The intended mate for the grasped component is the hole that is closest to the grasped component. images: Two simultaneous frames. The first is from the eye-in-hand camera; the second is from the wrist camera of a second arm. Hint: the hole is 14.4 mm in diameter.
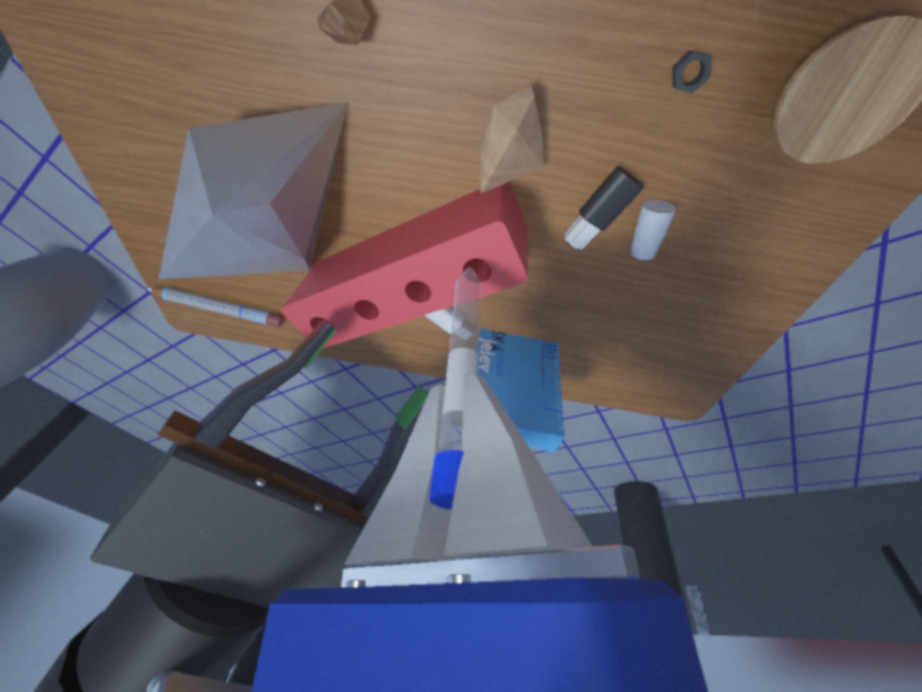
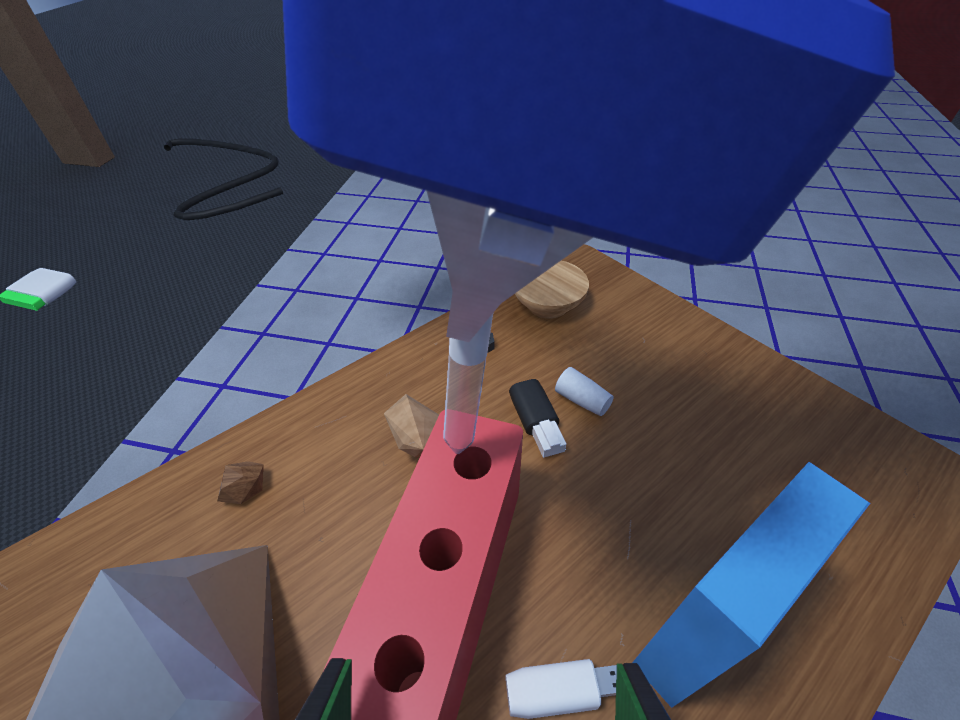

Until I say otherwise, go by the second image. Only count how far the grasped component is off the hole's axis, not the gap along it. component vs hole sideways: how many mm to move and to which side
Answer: 5 mm, right
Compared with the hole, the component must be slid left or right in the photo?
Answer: Right
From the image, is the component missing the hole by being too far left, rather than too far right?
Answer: Yes
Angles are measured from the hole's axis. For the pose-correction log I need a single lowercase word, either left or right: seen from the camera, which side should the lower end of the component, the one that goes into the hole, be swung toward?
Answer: right
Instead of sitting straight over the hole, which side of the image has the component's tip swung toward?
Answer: Left
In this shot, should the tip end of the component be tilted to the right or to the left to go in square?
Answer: It should be tilted to the right.
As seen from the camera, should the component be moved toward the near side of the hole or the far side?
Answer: near
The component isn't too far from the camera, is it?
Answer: Yes, it is.
